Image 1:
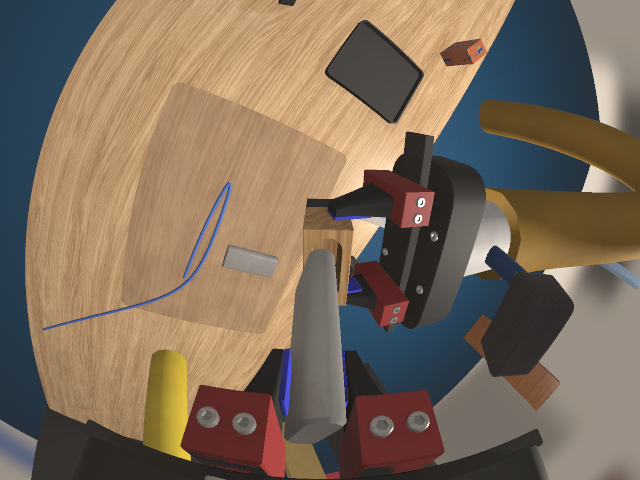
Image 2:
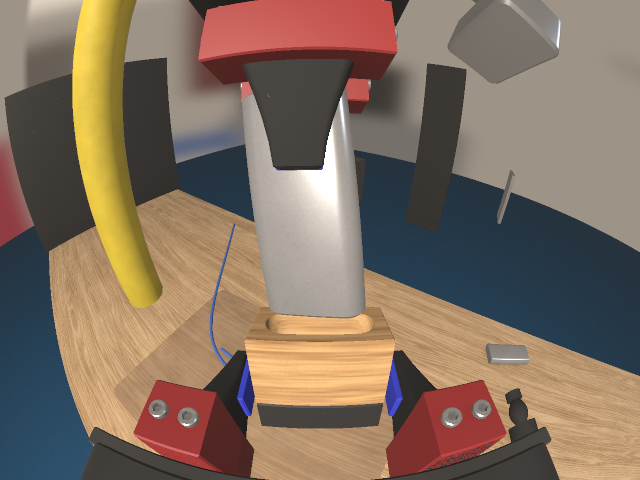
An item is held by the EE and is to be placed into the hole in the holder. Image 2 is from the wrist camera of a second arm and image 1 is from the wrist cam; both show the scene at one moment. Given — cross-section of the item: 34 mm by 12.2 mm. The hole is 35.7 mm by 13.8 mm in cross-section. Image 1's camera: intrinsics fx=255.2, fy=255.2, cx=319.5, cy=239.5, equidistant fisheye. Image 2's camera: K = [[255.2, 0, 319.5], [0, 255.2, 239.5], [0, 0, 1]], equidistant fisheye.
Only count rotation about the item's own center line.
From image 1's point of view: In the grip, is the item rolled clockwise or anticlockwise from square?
Clockwise

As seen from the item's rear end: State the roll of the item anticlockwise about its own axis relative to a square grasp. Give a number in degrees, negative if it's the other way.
-16
